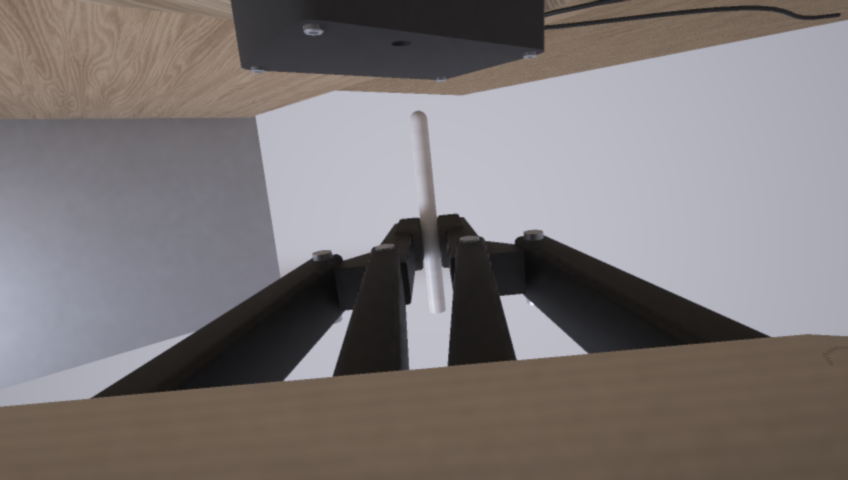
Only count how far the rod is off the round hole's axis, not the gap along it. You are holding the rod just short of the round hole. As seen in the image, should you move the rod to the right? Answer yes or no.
No
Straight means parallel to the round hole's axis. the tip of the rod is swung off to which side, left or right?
left
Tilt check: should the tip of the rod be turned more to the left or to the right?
right
